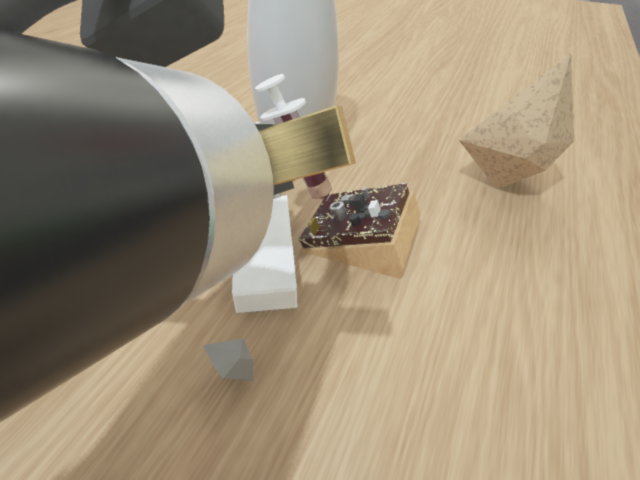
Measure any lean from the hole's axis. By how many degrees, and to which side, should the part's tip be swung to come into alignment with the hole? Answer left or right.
2 degrees, left
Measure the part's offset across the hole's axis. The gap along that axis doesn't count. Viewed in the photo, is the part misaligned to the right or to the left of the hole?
Left
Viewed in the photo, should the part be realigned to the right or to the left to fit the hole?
Right
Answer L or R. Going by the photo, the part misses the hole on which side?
L
